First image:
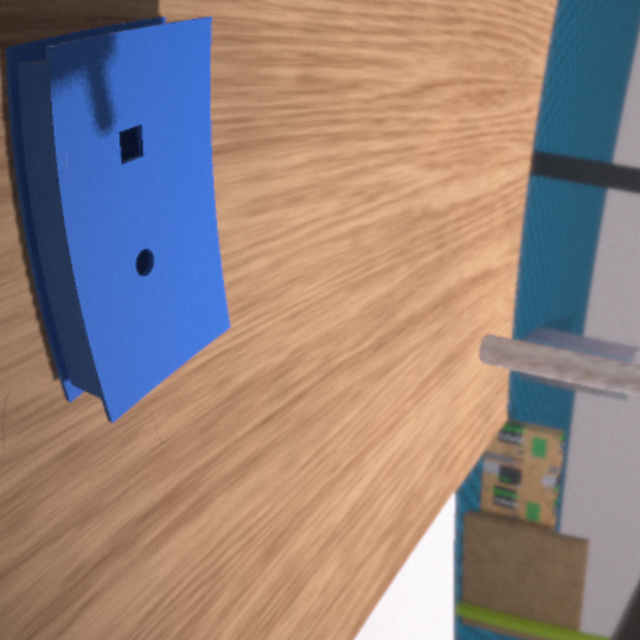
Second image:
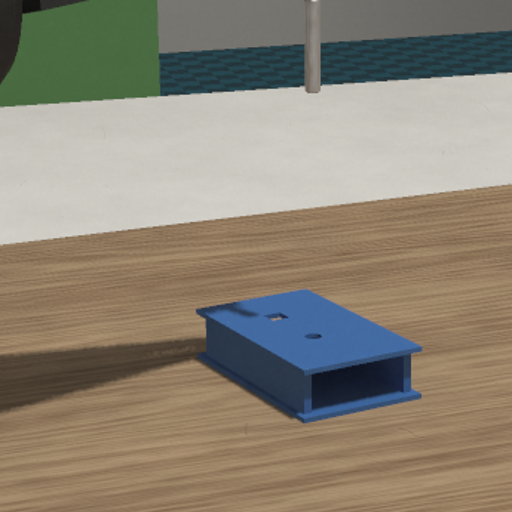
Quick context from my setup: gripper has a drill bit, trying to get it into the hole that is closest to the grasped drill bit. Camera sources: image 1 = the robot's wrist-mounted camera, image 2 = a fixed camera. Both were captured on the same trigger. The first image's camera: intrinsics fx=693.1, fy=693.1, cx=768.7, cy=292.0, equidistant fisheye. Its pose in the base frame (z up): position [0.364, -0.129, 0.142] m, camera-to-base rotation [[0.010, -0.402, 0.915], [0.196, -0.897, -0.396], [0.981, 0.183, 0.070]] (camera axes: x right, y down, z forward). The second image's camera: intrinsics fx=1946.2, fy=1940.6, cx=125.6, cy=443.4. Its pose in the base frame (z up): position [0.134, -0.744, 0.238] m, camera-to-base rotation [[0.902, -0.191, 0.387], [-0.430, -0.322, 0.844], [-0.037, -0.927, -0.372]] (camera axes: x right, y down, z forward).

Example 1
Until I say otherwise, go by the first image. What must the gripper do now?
It's lined up and straight, so guide it straight in.

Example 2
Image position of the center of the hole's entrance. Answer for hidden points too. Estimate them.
(145, 262)

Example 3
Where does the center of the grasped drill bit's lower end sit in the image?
(483, 348)

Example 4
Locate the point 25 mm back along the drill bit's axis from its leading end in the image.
(624, 377)

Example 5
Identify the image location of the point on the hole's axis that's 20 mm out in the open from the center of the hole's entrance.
(204, 279)

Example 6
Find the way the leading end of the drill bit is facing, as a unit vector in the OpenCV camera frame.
[-0.98, -0.18, -0.07]

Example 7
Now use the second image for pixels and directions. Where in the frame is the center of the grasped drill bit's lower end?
(312, 92)

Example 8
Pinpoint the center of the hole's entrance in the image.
(313, 336)

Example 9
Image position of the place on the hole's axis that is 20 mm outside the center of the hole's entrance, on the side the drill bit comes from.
(313, 281)

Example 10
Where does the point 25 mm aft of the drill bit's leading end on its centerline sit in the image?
(312, 16)

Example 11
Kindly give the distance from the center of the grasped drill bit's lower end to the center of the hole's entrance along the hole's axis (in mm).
85.4 mm

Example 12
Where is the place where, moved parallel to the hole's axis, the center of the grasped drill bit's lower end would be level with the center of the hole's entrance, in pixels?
(313, 336)

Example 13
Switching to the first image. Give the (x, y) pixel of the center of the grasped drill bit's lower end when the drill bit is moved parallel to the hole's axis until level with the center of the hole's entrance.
(144, 263)
